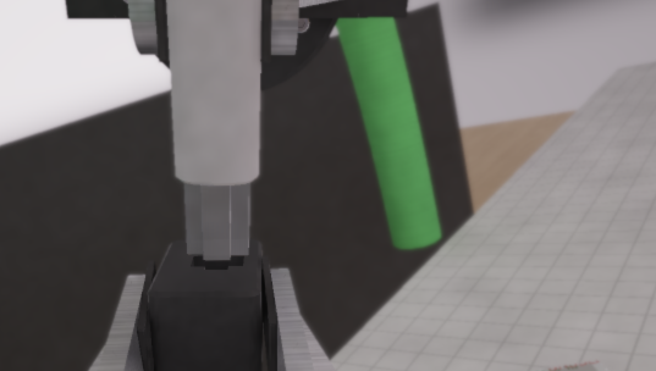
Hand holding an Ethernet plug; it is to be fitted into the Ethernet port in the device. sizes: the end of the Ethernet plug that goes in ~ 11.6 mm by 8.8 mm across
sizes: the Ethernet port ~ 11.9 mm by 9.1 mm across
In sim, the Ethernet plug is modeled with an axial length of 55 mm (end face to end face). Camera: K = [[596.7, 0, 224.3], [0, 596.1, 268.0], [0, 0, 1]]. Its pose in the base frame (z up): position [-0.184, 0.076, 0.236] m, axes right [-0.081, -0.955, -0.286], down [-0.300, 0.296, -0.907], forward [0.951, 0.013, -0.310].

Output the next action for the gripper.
Swing the Ethernet plug's rear end 7 degrees away from the camera, pivoting on its tip. Shift the Ethernet plug 19.1 mm away from the camera. Then push it straight in.
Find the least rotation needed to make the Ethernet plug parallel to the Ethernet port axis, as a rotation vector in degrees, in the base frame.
[-1, 7, 2]
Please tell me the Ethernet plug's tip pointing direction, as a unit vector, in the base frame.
[0.18, 0.26, -0.95]
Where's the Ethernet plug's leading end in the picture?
[218, 248]
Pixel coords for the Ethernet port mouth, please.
[217, 260]
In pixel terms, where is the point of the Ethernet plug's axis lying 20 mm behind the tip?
[217, 147]
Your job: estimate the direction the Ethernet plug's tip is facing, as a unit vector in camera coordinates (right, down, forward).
[0.01, 0.88, 0.47]
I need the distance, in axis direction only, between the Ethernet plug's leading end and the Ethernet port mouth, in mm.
9.7
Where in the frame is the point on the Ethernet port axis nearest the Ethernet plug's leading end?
[216, 220]
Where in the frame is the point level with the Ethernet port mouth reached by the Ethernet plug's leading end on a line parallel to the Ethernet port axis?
[220, 293]
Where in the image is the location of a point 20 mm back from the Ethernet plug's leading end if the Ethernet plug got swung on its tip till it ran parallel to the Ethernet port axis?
[215, 144]
